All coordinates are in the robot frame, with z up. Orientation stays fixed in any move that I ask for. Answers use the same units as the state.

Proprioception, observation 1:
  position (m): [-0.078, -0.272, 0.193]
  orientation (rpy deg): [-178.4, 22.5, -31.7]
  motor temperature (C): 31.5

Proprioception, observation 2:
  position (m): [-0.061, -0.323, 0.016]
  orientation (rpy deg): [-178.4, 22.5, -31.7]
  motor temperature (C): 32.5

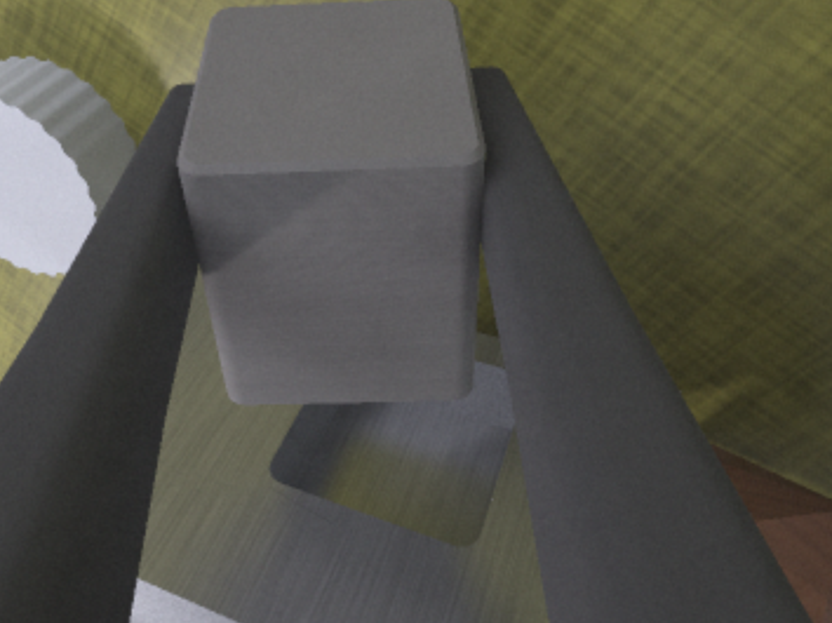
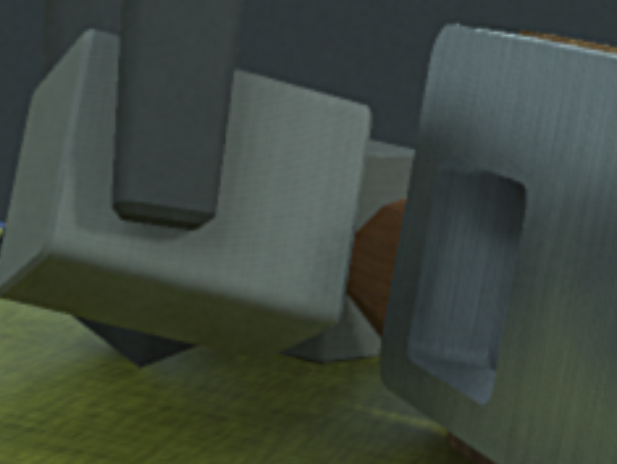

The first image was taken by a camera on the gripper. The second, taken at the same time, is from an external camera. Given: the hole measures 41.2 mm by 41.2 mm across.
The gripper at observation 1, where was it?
[-0.078, -0.272, 0.193]
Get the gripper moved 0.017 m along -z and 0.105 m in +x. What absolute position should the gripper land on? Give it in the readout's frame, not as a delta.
[0.044, -0.323, -0.001]
